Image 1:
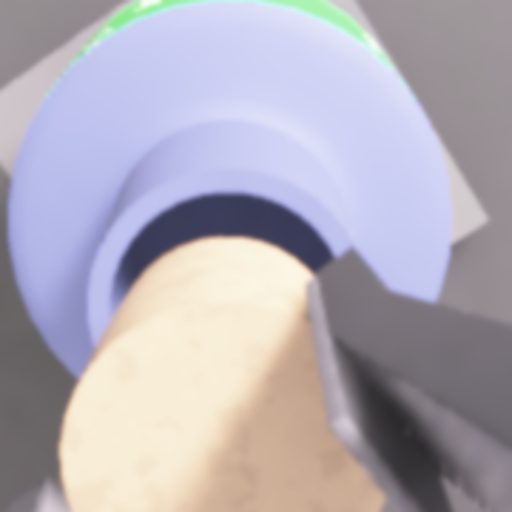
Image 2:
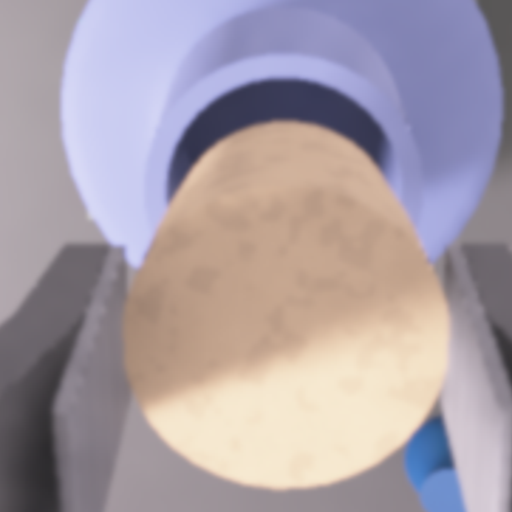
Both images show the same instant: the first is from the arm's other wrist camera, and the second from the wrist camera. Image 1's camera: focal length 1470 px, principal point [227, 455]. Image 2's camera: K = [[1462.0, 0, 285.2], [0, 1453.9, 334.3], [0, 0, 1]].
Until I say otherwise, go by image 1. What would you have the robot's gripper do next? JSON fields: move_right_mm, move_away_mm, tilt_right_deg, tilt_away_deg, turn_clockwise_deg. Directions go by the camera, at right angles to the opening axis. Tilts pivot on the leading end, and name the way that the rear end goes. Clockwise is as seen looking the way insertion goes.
{"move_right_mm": 0.1, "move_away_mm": -0.1, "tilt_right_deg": 0, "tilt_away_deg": 0, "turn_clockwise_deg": 0}
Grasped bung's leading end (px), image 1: [226, 347]
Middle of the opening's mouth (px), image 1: [228, 309]
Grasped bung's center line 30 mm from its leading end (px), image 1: [226, 428]
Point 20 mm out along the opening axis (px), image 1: [227, 353]
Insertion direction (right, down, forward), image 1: [0.01, -0.38, 0.93]
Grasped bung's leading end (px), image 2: [285, 230]
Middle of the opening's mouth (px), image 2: [283, 193]
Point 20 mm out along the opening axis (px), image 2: [284, 236]
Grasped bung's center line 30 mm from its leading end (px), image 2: [285, 310]
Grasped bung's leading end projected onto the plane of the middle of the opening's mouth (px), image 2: [284, 193]
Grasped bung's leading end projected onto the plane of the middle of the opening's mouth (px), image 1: [227, 310]
